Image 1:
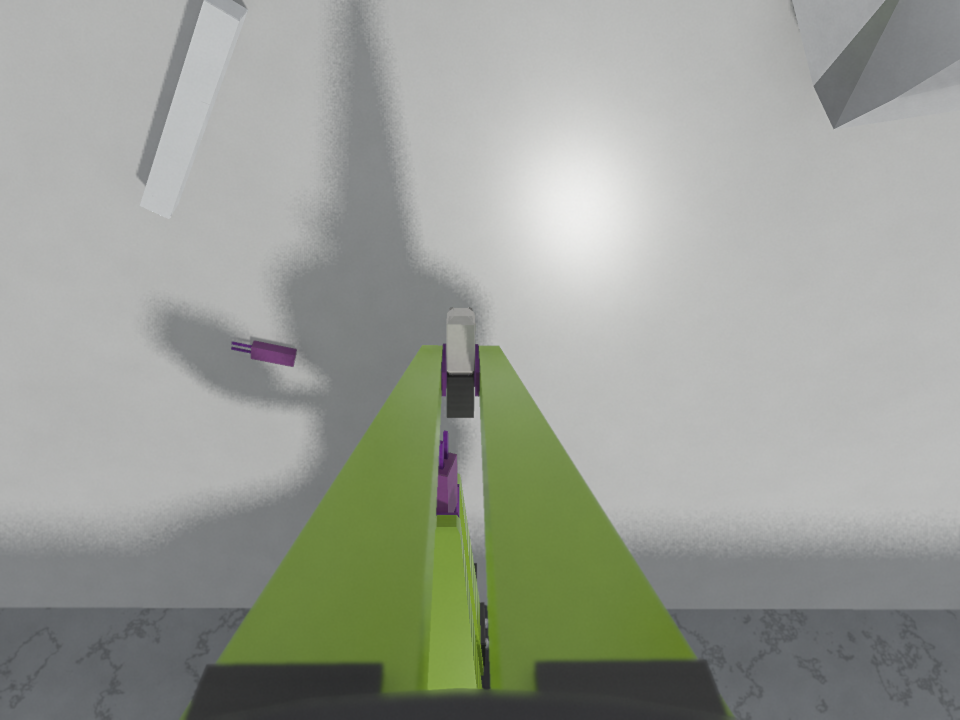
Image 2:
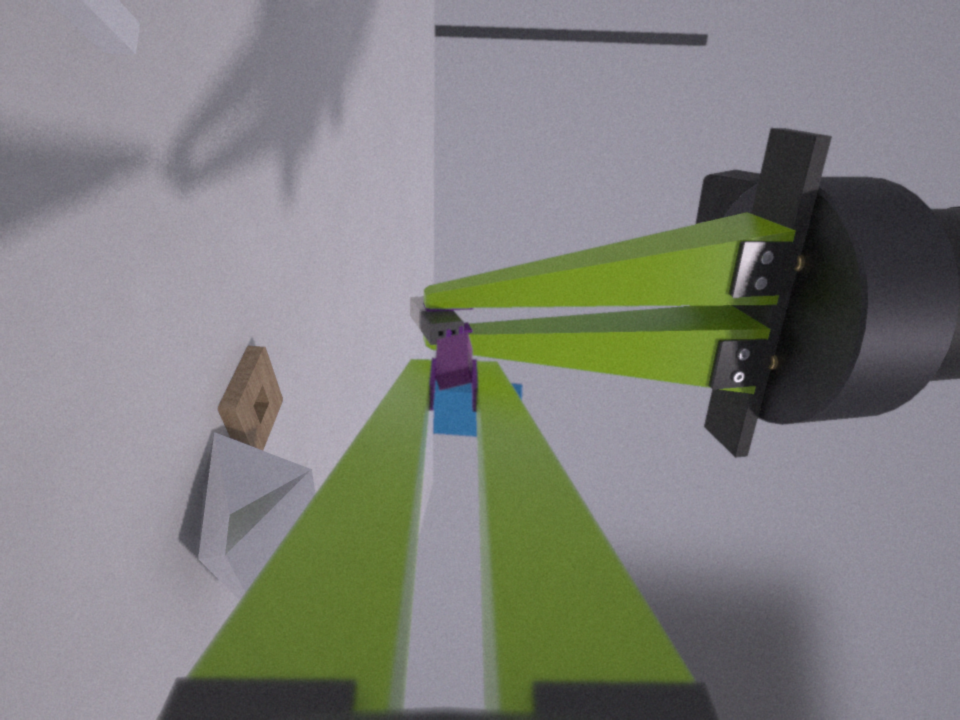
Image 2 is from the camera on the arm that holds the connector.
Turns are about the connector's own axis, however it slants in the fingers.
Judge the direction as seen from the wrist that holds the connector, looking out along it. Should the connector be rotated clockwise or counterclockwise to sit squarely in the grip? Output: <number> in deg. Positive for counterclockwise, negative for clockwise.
-17
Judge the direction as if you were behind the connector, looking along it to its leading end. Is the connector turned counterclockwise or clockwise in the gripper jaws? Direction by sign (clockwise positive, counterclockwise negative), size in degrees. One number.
-17
